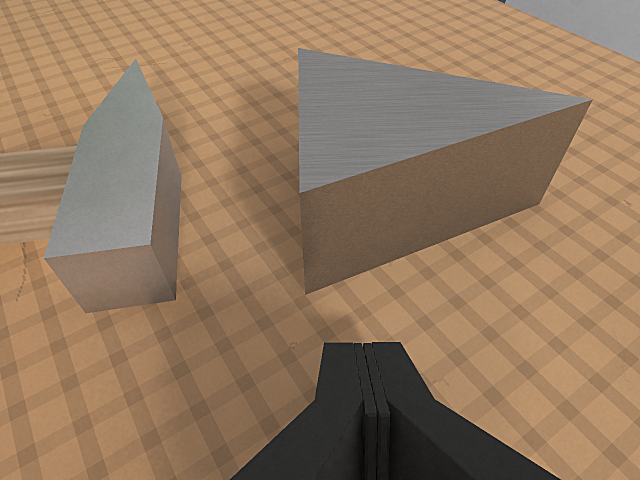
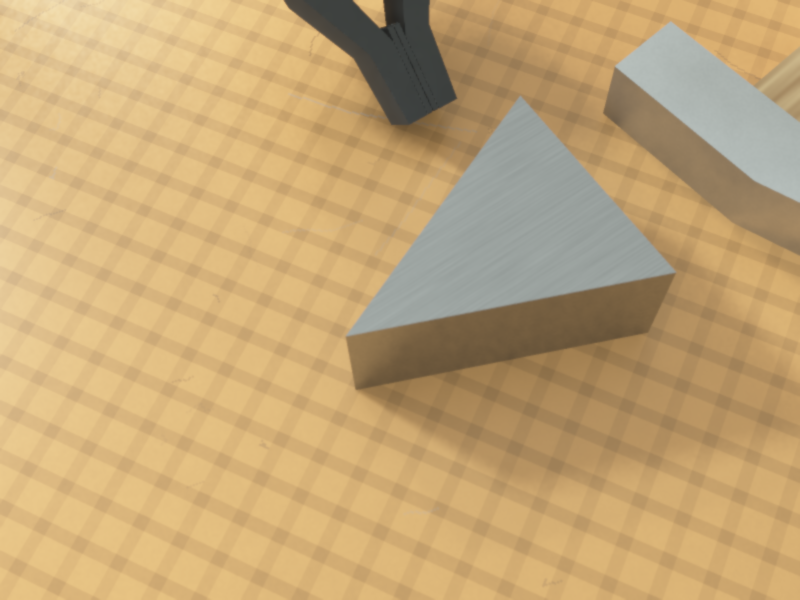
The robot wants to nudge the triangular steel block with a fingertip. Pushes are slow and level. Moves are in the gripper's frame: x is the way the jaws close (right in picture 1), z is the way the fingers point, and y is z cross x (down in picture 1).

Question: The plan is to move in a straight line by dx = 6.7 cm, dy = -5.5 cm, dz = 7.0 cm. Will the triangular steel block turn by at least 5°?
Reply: Yes

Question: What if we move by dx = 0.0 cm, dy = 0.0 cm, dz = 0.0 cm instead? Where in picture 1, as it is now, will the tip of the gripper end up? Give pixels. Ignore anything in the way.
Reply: (363, 379)
